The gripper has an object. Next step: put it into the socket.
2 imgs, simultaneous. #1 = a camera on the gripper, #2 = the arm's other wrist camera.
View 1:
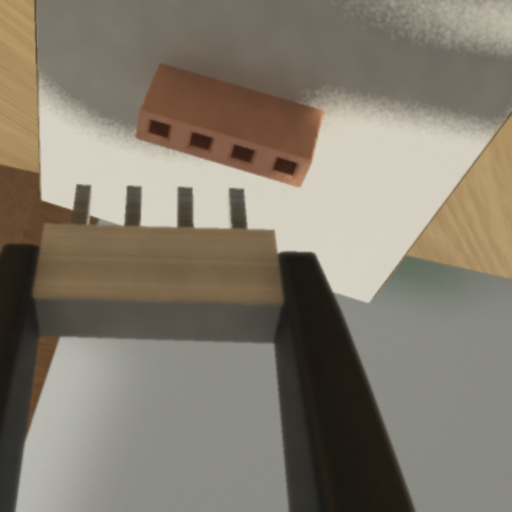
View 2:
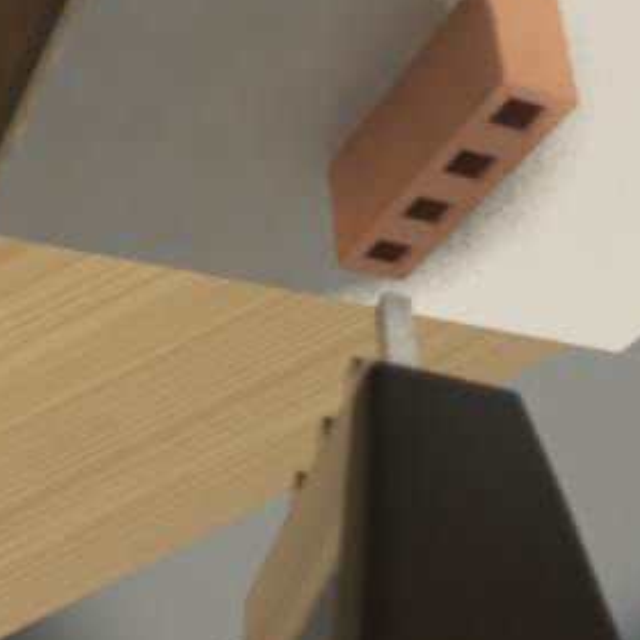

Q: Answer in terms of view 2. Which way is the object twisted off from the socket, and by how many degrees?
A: Counterclockwise, 7°

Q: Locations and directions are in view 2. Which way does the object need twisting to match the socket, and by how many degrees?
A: Clockwise, 7°

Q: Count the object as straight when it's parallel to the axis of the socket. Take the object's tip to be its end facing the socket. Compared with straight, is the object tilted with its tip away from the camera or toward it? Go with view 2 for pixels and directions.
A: It's tilted with its tip away from the camera.

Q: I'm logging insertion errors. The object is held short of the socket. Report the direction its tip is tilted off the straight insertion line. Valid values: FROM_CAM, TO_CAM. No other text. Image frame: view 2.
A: FROM_CAM

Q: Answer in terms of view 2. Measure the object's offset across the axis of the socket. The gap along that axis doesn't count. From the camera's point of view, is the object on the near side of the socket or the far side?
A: The far side.

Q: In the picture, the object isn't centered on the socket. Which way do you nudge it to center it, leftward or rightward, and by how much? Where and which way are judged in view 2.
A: Rightward, 11.7 mm

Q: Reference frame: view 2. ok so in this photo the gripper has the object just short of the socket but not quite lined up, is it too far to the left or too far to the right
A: too far to the left

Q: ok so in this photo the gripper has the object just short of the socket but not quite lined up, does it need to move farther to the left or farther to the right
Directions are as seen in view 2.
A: farther to the right
